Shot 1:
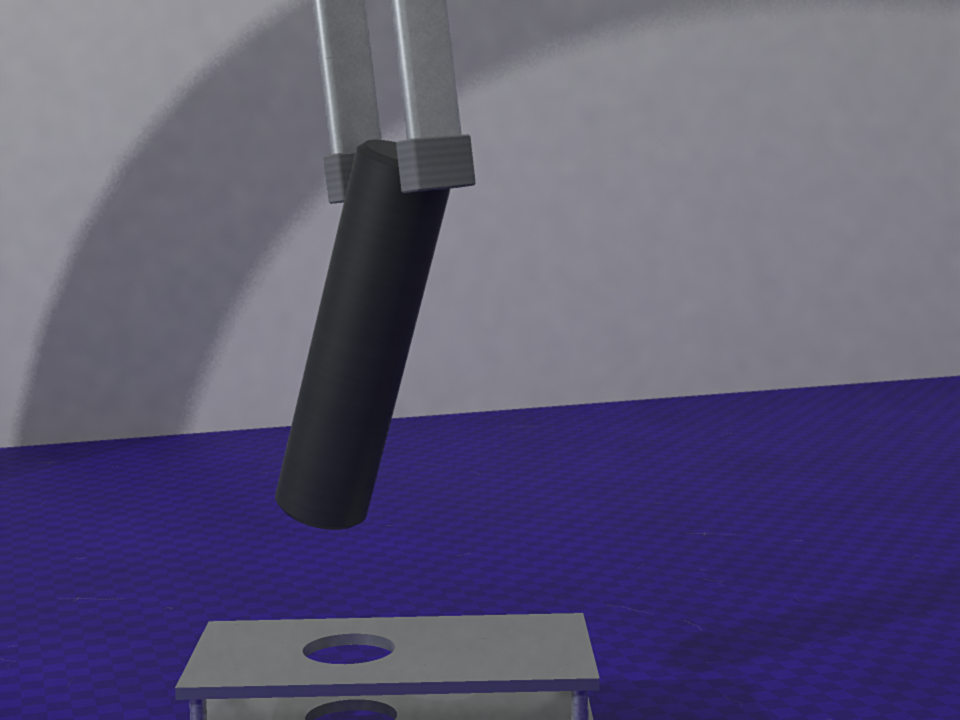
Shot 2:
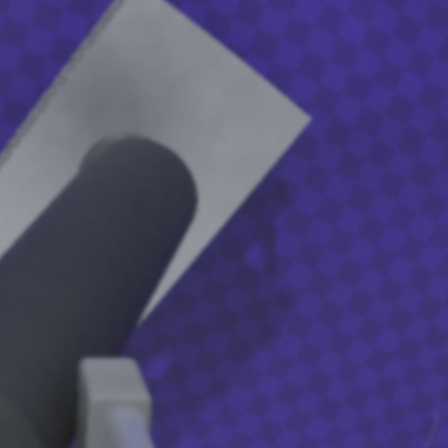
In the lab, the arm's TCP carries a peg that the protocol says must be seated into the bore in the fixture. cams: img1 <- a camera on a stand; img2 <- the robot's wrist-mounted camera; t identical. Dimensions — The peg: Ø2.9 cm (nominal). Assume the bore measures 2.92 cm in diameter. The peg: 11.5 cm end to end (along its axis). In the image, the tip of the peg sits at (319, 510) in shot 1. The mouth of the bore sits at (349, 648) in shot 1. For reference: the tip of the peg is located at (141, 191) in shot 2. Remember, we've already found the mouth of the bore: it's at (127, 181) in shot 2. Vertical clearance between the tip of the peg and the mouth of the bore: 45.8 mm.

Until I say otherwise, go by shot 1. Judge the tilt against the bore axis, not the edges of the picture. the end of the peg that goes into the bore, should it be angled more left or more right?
right
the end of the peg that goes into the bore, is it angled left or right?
left
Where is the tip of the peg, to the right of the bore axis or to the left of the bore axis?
left
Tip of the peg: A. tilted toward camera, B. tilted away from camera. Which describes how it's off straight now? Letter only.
B
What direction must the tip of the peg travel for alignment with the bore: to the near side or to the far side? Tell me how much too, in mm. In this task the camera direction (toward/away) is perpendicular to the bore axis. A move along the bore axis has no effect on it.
far side, 3.5 mm
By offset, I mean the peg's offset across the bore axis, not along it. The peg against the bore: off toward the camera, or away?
toward the camera
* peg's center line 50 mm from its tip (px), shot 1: (356, 362)
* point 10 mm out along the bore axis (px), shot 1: (348, 617)
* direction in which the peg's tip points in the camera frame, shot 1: [-0.25, 0.92, 0.31]
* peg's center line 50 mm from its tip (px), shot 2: (82, 275)
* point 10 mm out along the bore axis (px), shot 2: (129, 189)
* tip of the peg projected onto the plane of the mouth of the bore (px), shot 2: (130, 153)
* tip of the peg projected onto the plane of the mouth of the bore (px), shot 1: (324, 653)
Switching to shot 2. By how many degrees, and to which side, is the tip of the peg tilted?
17° to the right
